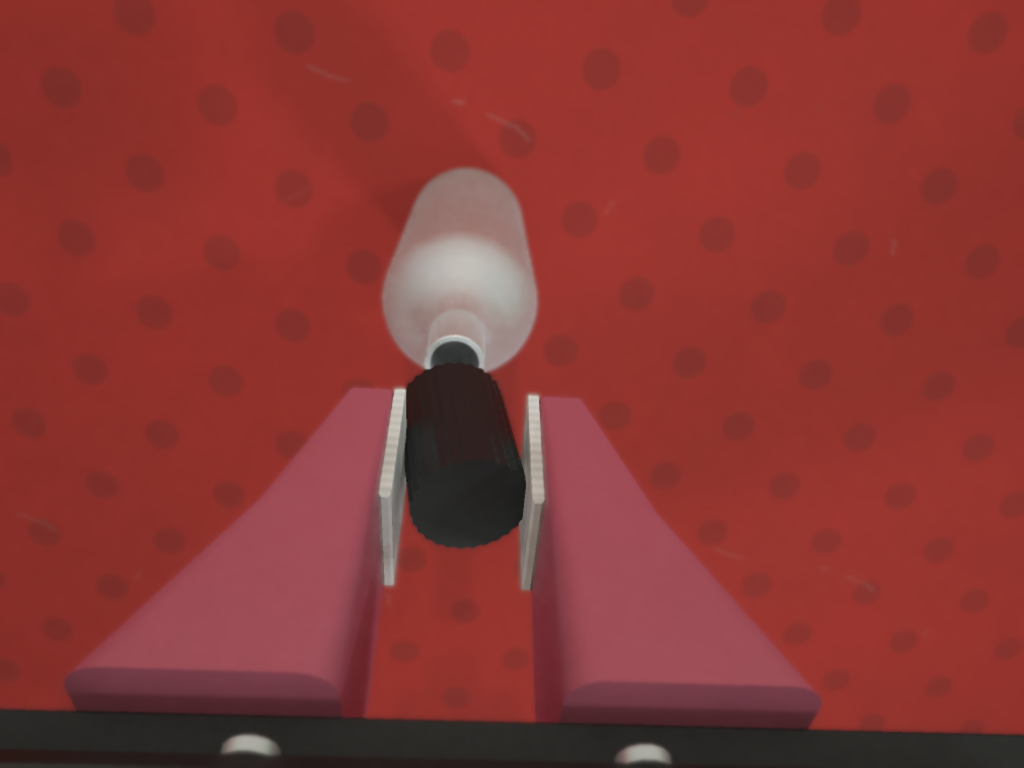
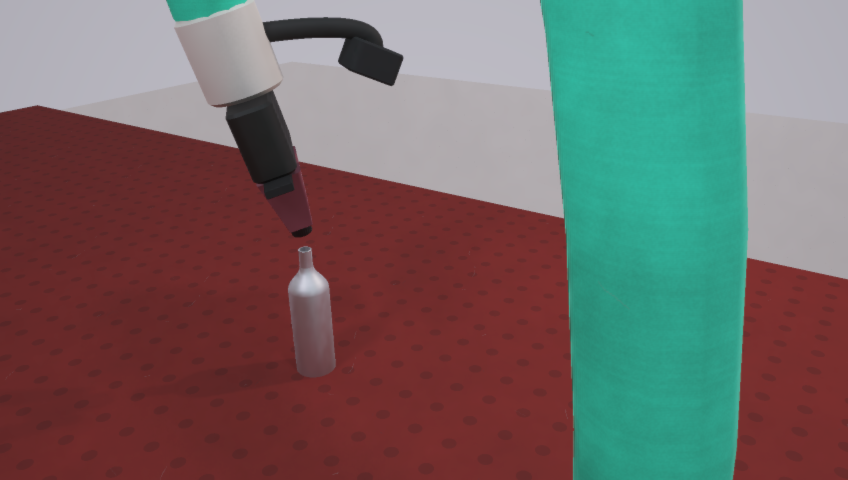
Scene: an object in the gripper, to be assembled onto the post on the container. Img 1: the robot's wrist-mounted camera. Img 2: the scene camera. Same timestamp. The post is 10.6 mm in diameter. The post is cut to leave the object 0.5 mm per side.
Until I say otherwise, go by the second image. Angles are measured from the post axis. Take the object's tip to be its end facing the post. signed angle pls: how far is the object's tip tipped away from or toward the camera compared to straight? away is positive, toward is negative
+10°

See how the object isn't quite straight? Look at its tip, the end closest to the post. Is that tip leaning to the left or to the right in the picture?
Right

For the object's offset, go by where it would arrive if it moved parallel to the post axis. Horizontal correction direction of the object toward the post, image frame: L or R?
R

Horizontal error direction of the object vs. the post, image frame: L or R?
L

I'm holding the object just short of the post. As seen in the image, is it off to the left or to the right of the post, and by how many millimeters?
To the left, 0.7 mm
